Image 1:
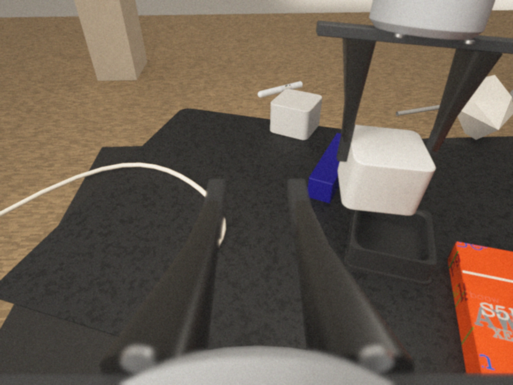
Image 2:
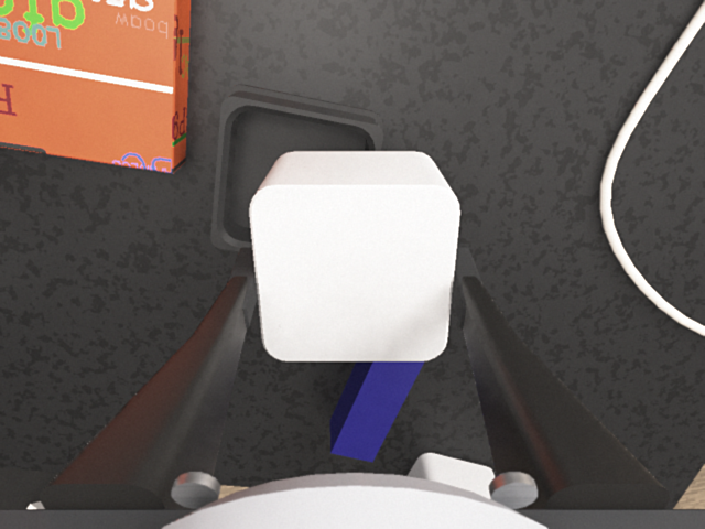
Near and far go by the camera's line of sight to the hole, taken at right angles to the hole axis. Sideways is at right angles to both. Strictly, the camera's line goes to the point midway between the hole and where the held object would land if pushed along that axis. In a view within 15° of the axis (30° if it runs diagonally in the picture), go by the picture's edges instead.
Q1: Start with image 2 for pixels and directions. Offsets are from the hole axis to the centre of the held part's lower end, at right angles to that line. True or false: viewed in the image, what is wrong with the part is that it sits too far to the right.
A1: True
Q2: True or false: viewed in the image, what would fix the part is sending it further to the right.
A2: False
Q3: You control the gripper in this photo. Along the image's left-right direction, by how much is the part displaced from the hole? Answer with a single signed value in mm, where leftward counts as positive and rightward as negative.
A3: -20 mm
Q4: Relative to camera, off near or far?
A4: Far
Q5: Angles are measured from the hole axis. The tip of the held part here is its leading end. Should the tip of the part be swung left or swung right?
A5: It should be swung left.
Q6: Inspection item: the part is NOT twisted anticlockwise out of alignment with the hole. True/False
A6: False
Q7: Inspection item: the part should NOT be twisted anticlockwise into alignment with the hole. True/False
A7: True
